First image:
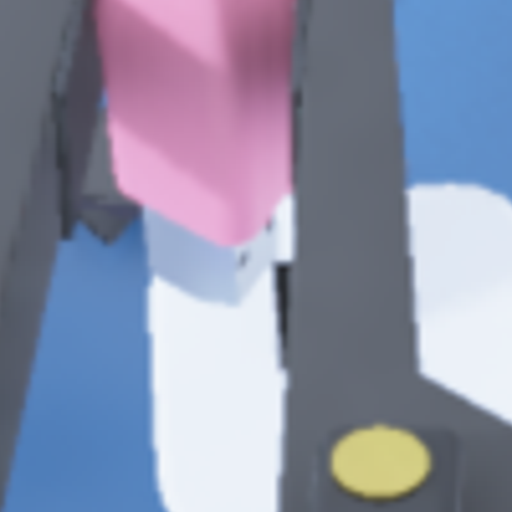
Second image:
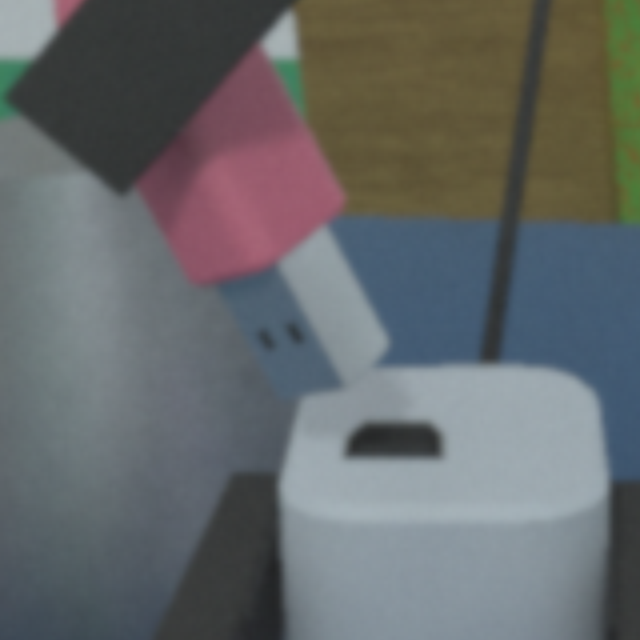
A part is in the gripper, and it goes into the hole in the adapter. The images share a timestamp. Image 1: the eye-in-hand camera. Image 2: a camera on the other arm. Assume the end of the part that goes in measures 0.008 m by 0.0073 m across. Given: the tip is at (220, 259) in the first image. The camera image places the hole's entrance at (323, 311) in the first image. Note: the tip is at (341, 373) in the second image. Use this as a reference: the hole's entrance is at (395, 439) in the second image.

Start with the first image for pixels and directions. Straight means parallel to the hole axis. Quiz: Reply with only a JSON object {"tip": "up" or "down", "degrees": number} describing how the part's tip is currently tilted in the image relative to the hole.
{"tip": "down", "degrees": 26}

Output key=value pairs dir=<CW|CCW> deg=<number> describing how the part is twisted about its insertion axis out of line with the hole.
dir=CW deg=36

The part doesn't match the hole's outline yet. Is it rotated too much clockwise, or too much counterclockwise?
It's rotated too much clockwise.

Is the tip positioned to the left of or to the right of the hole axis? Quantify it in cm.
0.8 cm left

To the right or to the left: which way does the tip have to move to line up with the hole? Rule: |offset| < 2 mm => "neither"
right

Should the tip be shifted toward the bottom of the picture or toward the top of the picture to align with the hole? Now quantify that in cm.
0.3 cm down

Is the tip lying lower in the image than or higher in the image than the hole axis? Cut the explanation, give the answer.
higher

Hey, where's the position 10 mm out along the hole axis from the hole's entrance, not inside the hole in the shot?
(321, 301)

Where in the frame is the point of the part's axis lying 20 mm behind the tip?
(207, 108)

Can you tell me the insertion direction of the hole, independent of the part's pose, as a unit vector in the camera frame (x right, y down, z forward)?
[-0.02, 0.33, 0.94]

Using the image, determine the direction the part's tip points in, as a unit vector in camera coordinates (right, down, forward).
[-0.01, 0.72, 0.70]

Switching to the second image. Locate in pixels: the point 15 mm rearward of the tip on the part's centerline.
(253, 213)

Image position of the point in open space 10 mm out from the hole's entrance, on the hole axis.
(393, 331)

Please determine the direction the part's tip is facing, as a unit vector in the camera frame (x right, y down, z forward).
[0.44, 0.86, 0.26]

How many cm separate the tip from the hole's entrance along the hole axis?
0.9 cm

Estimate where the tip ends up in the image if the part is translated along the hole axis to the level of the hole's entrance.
(344, 477)

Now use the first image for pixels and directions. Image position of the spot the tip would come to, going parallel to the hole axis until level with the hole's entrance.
(226, 270)

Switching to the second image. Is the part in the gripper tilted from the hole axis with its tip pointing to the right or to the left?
right

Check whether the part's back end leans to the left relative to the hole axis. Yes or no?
yes
